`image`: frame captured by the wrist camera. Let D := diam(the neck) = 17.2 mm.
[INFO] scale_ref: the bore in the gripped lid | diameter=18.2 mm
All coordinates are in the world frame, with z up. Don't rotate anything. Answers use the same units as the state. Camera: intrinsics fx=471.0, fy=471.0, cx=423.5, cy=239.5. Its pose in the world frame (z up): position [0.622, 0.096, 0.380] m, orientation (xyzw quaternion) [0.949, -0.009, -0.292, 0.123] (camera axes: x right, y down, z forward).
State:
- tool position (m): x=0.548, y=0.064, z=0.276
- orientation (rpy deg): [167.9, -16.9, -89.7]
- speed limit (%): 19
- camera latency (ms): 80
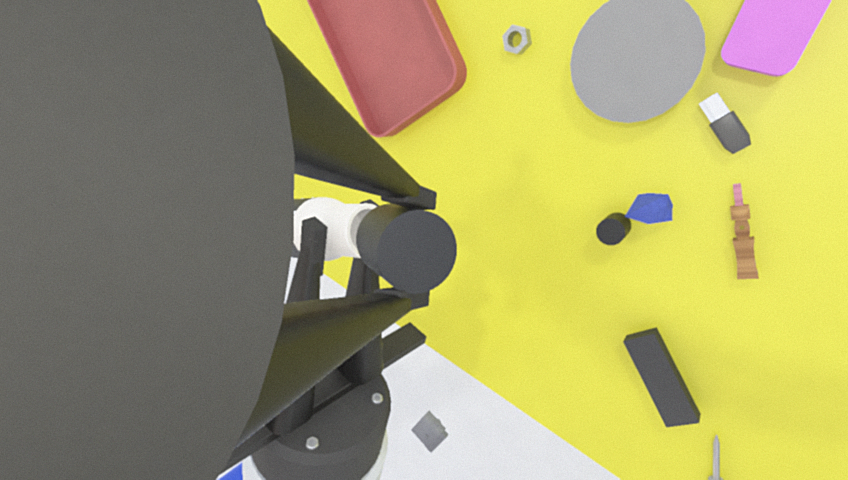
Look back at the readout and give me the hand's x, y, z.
x=0.548, y=0.064, z=0.276
